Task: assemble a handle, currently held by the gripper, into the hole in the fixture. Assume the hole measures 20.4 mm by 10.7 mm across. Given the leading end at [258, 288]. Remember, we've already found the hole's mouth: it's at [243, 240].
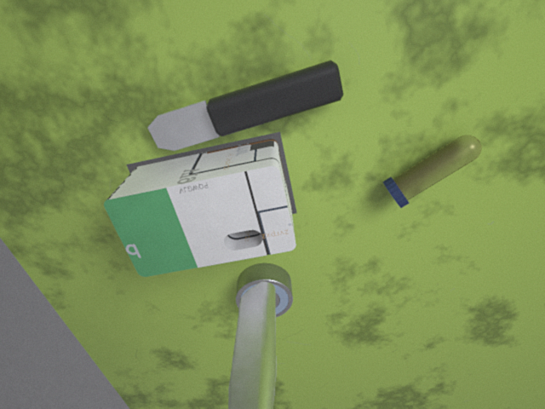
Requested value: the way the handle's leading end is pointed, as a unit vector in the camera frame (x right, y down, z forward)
[0.00, -0.42, 0.91]
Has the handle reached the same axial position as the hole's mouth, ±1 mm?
no
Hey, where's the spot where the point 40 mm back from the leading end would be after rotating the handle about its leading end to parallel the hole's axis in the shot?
[254, 376]
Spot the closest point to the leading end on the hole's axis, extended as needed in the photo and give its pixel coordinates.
[237, 292]
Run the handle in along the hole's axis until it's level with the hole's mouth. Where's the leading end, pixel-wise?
[260, 236]
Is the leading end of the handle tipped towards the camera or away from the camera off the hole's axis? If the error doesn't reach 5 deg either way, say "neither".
neither
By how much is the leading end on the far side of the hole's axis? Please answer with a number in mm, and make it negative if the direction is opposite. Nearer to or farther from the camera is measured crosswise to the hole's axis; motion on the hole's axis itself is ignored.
-3
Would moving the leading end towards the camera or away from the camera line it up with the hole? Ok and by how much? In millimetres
away, 3 mm
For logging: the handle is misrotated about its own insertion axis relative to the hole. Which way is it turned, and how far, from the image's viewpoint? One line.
counterclockwise 24 degrees
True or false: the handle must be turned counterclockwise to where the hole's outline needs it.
False
